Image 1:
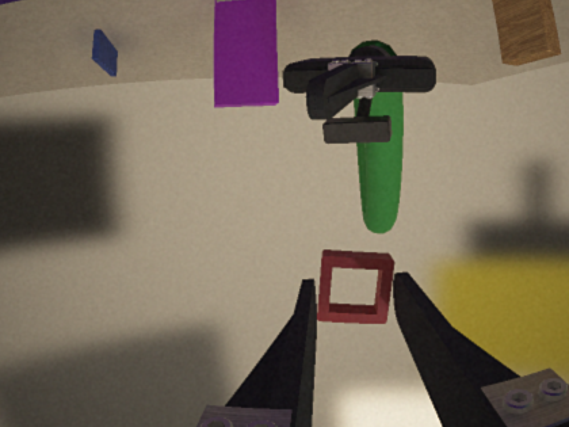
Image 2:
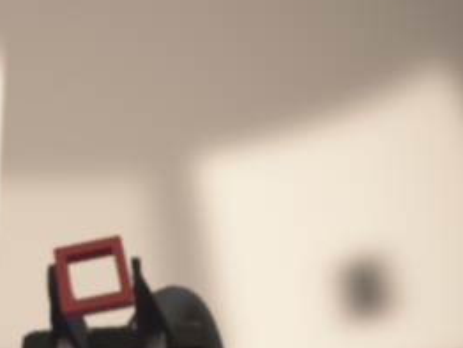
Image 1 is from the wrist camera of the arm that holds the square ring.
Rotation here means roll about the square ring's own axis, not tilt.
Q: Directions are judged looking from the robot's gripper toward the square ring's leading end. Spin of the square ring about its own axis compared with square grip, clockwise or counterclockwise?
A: Clockwise

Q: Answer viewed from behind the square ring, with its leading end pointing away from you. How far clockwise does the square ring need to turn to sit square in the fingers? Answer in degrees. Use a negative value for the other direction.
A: -7.6

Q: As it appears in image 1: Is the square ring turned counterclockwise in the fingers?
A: No

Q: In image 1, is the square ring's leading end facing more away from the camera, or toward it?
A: Away

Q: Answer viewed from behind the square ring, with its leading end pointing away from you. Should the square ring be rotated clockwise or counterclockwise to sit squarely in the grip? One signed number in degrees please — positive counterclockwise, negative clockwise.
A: 7.6
